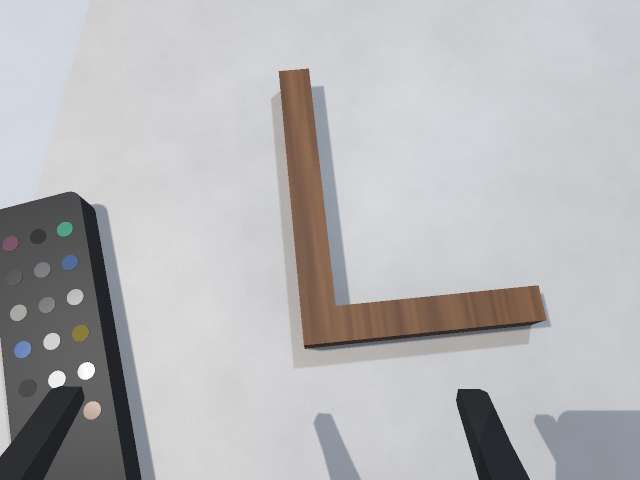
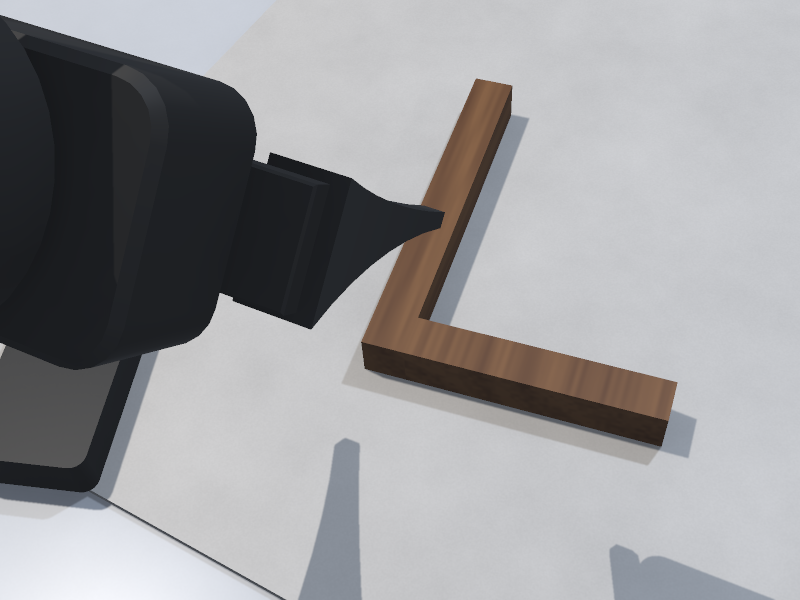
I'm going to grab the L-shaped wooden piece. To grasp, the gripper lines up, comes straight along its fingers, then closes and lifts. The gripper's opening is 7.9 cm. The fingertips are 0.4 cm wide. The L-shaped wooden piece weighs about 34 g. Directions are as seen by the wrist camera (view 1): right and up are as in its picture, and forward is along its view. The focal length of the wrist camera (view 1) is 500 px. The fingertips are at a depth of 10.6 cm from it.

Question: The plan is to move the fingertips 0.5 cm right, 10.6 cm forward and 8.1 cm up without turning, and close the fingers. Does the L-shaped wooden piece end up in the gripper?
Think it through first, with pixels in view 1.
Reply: Open fingertips: (214, 125) and (401, 127)
Their height above the table: 4.1 cm
Way in: clear.
Between the pads: nothing. They close 3.3 cm short of it.
Answer: No

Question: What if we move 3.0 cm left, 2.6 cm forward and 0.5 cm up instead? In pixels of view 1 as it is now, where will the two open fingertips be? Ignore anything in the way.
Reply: (17, 343) and (317, 345)
